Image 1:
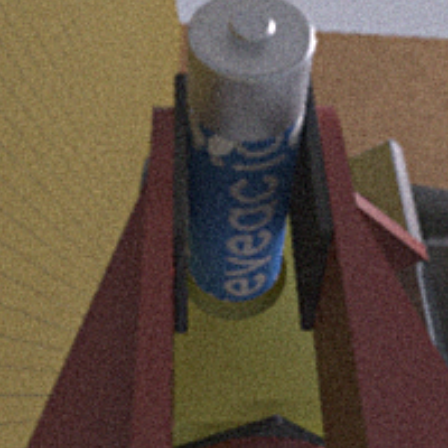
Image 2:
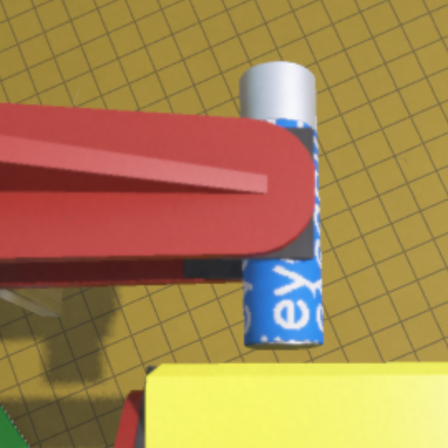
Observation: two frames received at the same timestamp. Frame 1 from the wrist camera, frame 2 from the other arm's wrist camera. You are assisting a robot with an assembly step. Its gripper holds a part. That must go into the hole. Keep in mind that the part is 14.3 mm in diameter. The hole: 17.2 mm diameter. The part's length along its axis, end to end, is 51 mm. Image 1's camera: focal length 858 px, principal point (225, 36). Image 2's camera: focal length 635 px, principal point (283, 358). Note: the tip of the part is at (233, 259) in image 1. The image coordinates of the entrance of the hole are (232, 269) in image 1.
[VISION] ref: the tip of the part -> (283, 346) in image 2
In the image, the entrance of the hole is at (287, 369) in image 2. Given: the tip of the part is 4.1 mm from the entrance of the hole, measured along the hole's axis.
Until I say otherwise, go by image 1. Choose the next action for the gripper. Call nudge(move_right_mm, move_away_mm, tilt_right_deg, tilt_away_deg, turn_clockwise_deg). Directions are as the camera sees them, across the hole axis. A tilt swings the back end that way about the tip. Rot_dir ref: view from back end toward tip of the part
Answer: nudge(0.0, 0.7, 0, 1, 0)

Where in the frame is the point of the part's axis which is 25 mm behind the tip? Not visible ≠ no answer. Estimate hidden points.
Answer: (240, 163)

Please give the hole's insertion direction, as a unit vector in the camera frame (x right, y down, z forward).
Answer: [-0.03, 0.71, 0.71]

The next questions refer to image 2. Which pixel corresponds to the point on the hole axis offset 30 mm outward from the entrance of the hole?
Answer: (286, 206)

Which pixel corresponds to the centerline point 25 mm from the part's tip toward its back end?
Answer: (280, 211)

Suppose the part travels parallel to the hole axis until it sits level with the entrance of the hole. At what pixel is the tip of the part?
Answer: (284, 369)

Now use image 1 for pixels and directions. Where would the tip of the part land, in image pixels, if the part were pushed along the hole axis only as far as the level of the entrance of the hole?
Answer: (232, 273)
